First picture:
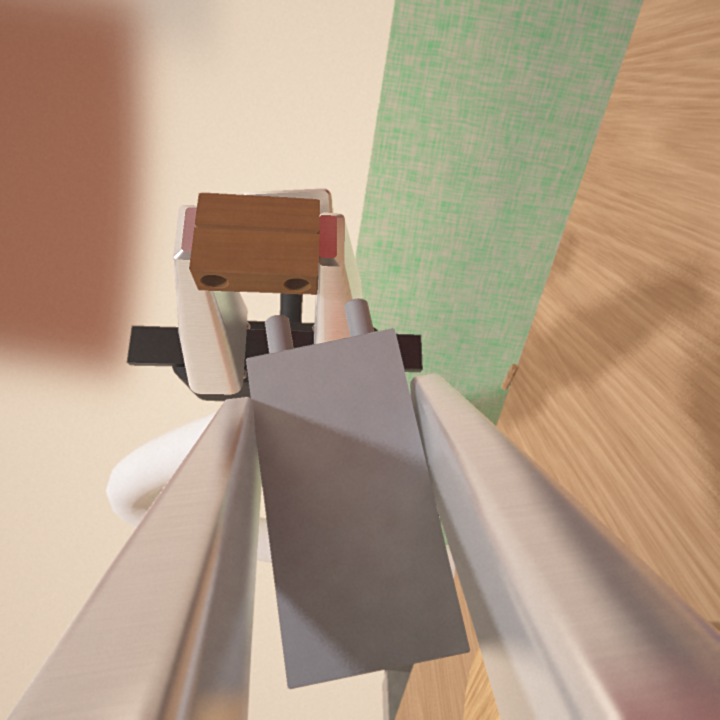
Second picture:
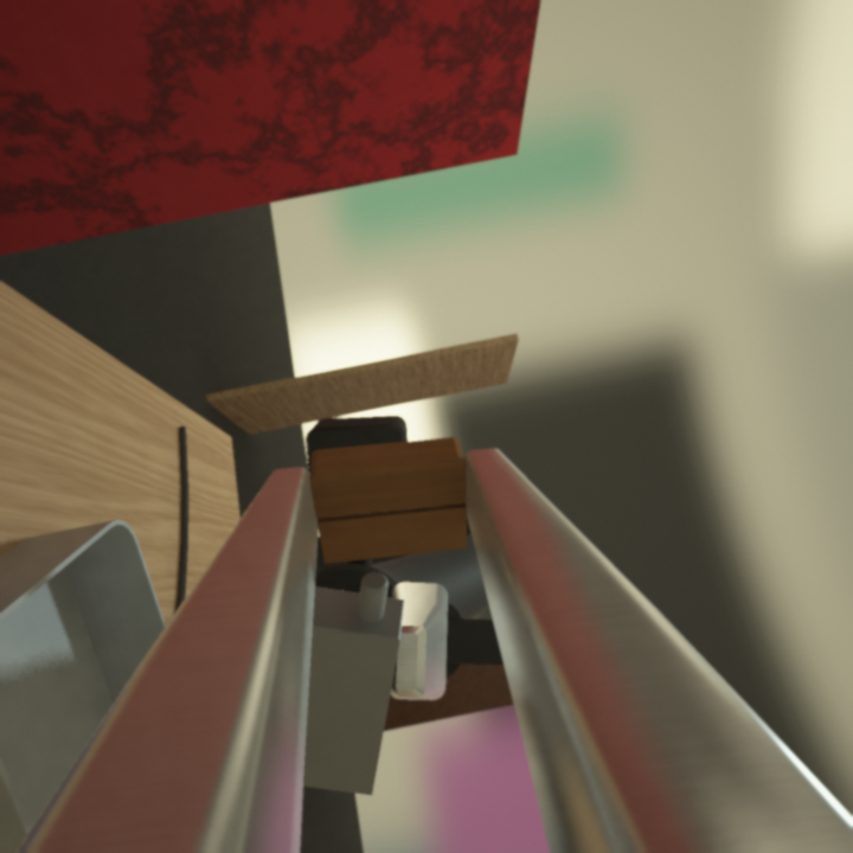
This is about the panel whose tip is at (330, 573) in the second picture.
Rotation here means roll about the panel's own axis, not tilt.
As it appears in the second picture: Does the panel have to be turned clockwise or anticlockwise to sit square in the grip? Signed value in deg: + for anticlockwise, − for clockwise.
5
